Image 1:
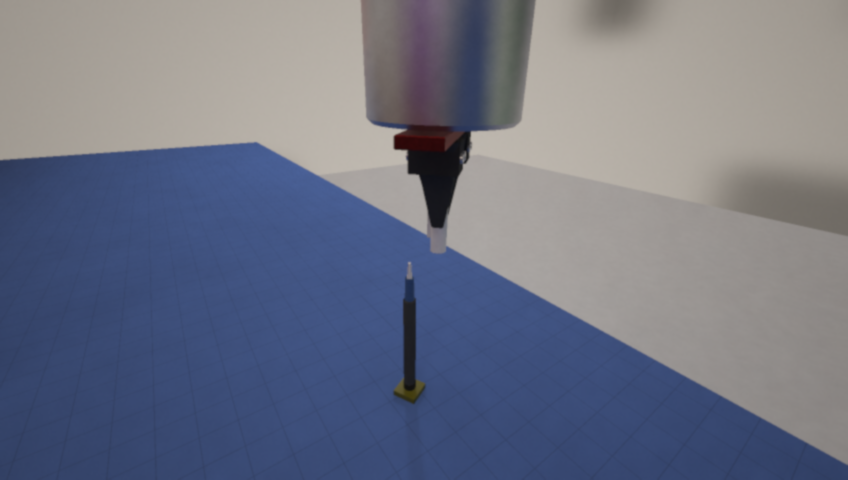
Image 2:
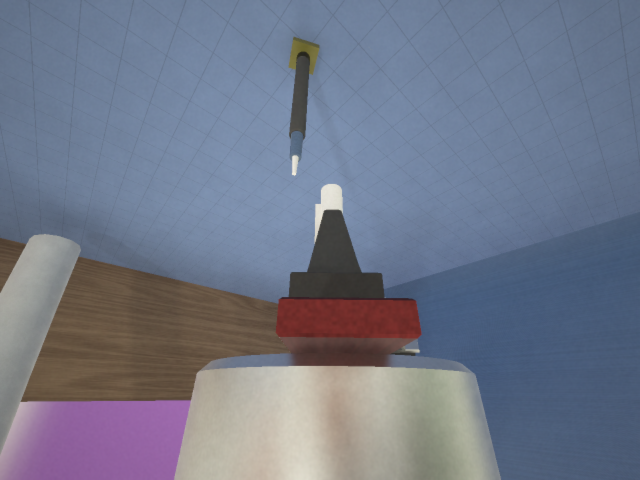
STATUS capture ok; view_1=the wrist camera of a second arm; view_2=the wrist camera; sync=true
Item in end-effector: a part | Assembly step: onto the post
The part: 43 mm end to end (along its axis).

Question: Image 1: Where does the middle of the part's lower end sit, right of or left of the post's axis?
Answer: Right
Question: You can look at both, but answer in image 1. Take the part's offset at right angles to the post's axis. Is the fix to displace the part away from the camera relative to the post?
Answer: Yes
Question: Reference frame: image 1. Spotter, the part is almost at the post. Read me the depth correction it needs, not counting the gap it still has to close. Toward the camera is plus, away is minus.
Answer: -3.6 mm
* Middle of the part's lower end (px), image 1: (438, 250)
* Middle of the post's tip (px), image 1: (409, 263)
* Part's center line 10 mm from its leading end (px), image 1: (438, 235)
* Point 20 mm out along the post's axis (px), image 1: (409, 234)
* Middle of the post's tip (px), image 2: (294, 173)
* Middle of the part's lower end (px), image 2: (331, 190)
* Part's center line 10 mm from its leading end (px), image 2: (331, 207)
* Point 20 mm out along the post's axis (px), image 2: (291, 206)
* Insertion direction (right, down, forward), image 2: [0.01, -0.87, 0.49]
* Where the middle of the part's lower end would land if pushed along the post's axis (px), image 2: (331, 173)
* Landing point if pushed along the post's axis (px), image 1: (437, 266)
